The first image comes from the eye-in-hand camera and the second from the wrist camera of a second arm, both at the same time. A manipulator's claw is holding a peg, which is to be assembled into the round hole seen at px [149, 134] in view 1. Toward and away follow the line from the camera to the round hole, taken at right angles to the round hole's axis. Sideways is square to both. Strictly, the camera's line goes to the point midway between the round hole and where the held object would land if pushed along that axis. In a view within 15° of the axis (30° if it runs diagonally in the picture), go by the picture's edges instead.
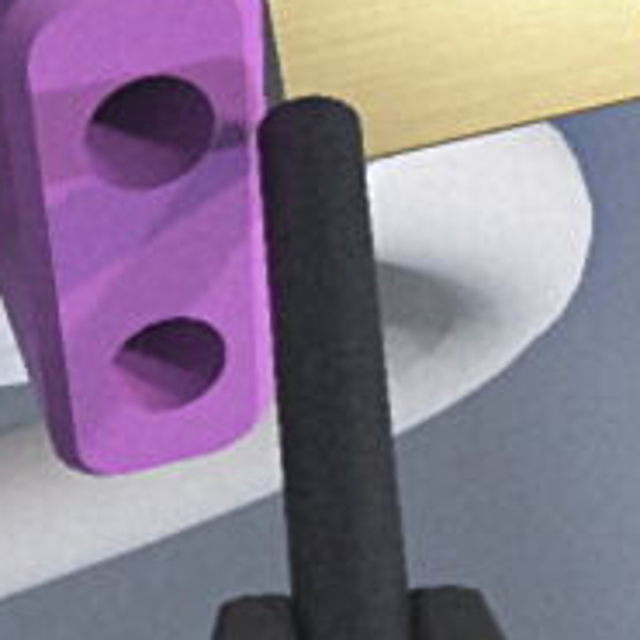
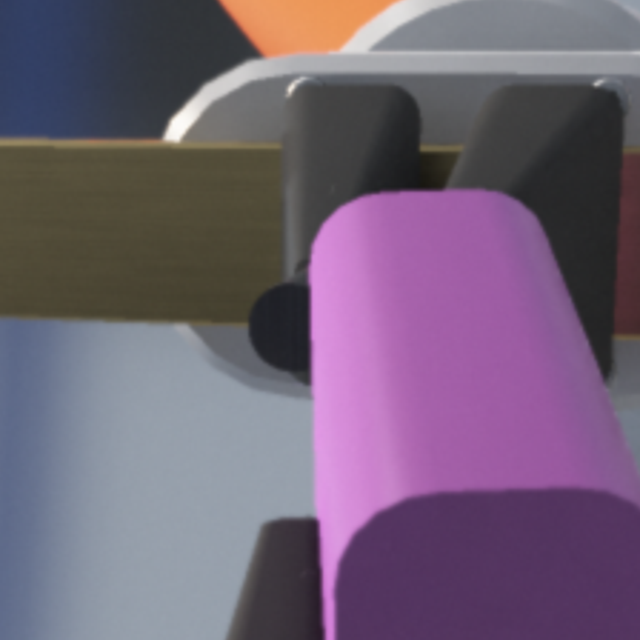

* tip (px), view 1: (308, 130)
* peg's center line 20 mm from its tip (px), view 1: (333, 413)
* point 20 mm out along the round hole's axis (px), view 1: (246, 344)
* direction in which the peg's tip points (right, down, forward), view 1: [-0.04, -0.91, 0.42]
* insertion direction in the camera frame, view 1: [-0.26, -0.74, 0.62]
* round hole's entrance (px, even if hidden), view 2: (421, 341)
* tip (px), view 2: (291, 328)
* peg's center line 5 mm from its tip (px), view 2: (306, 318)
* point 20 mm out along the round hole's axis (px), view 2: (401, 240)
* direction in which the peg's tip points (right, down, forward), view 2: [-0.22, 0.30, -0.93]
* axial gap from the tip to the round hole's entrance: 3.1 mm
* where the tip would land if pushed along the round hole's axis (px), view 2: (291, 345)
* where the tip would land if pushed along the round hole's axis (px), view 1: (293, 101)

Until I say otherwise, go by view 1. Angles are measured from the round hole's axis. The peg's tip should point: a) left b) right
a

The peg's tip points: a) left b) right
b

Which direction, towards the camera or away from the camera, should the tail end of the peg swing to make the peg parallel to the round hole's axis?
towards
